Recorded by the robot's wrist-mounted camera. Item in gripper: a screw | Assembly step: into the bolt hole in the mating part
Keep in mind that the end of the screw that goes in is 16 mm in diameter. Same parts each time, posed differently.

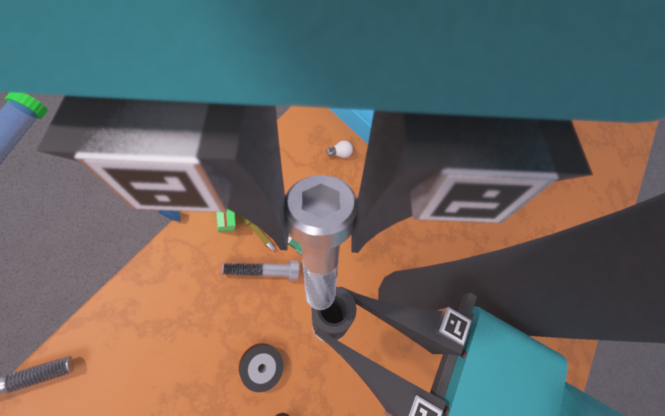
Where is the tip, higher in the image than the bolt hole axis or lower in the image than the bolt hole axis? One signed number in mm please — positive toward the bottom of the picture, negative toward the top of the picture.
-1

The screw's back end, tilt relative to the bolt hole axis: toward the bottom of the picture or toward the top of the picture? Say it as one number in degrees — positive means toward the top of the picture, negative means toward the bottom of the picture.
9

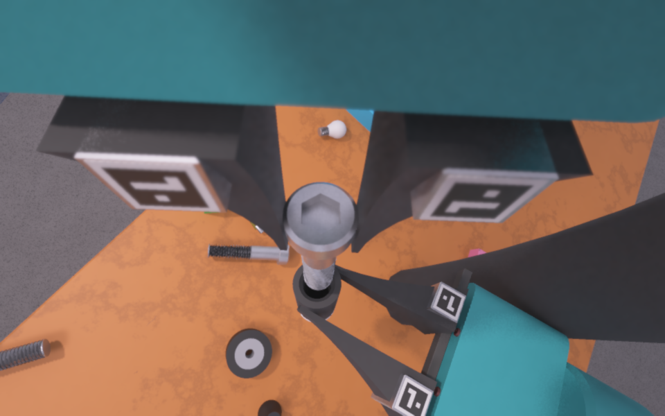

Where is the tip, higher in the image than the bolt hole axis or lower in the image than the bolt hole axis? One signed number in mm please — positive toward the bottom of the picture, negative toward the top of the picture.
-2

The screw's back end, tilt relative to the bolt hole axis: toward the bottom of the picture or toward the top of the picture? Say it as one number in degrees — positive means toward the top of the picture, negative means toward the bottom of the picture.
-1

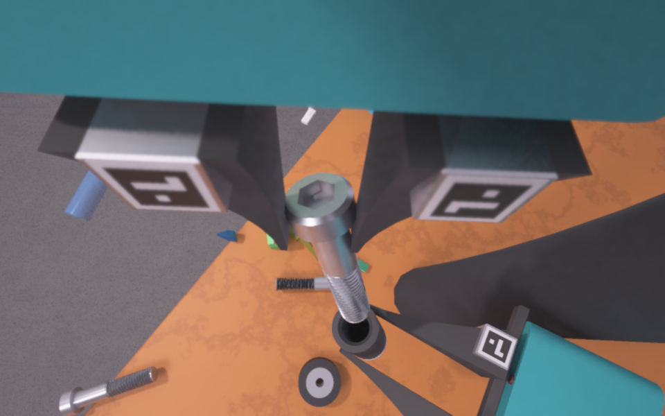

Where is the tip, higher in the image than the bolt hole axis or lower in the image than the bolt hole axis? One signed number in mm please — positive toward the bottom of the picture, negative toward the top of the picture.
-5

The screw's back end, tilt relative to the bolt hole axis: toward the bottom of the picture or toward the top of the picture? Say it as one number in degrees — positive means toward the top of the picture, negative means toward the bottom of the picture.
14

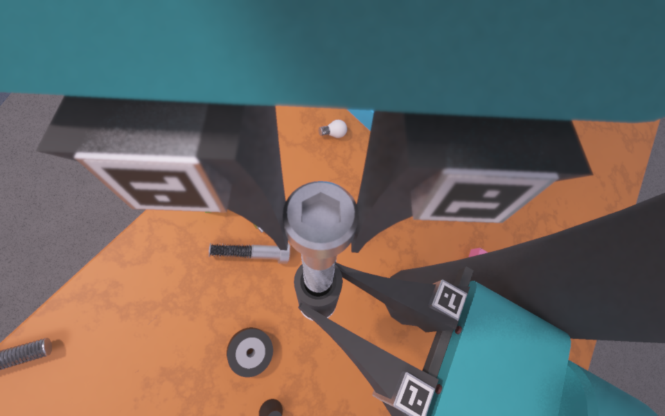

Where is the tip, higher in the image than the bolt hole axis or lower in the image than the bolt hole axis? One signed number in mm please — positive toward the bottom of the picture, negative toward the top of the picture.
0

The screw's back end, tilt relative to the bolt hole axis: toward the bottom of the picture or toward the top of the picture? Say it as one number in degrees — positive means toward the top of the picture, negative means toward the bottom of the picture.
0

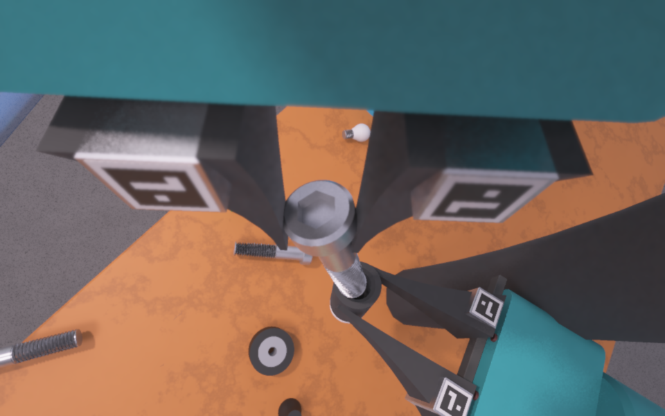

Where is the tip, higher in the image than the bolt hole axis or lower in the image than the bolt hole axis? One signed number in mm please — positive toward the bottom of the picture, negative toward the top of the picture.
3

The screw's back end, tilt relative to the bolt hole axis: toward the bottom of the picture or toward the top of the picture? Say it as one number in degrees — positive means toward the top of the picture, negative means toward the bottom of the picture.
3
